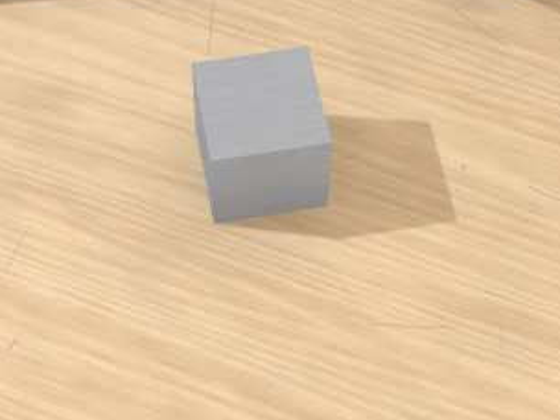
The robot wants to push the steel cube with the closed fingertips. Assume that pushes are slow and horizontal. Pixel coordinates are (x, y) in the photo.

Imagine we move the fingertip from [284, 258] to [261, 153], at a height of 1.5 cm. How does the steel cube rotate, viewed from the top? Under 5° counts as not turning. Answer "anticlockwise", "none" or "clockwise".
none
